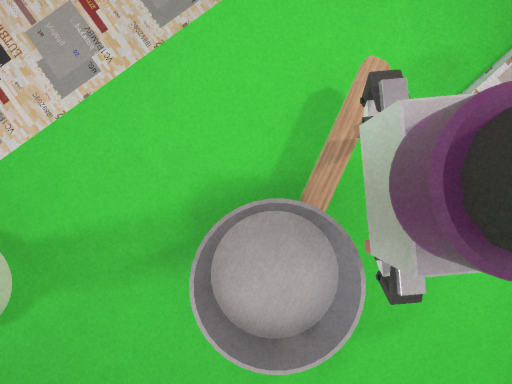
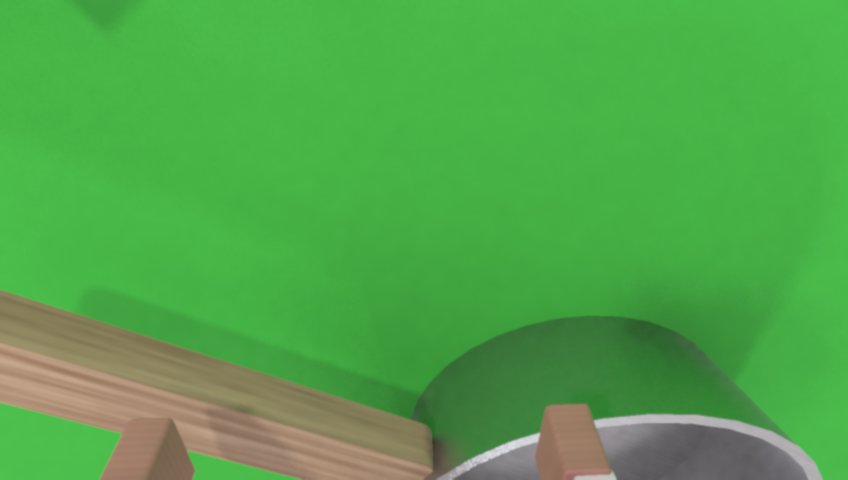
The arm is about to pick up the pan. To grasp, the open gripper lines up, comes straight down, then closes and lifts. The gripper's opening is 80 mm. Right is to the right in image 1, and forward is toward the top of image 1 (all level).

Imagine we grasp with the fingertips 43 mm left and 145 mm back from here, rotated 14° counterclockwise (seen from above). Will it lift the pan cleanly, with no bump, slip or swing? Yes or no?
No
